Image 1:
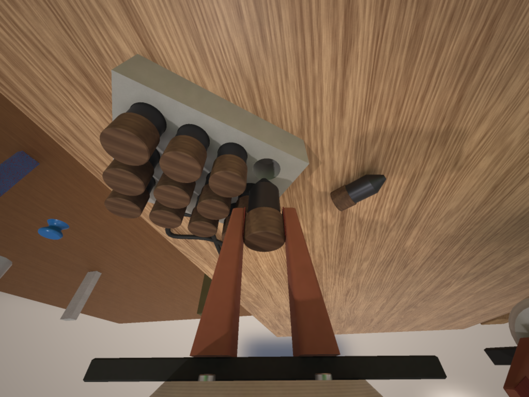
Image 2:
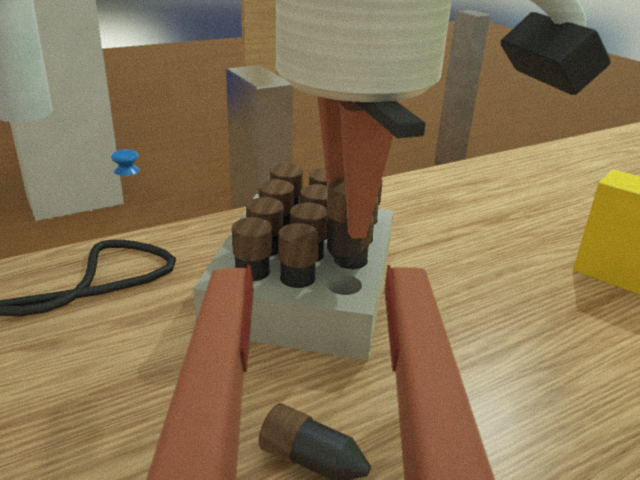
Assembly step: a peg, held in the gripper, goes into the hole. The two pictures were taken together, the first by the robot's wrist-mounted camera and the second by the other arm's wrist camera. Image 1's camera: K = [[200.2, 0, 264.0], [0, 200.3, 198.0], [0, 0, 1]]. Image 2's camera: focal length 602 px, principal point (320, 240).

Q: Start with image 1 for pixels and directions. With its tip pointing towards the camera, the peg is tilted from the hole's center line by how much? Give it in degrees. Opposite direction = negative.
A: 0.0
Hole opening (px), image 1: (266, 169)
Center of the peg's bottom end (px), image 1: (263, 180)
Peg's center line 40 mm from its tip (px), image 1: (264, 230)
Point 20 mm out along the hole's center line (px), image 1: (266, 189)
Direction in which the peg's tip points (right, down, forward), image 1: [-0.01, -0.74, 0.67]
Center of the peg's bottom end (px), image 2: (343, 265)
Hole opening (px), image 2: (343, 284)
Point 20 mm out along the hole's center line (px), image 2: (346, 253)
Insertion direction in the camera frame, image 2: [-0.04, 0.86, 0.50]
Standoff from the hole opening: 10.9 mm
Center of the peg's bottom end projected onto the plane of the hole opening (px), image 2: (342, 282)
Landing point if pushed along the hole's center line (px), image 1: (263, 170)
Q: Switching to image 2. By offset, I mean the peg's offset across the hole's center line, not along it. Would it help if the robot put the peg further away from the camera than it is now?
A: No
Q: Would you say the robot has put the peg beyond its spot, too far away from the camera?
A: Yes
